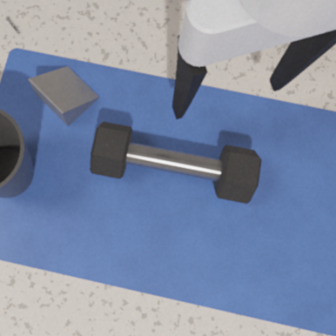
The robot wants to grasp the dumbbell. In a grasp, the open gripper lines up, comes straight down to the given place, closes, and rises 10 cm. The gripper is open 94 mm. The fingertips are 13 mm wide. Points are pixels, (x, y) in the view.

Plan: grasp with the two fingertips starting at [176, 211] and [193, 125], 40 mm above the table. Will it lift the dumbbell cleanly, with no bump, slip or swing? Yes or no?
No
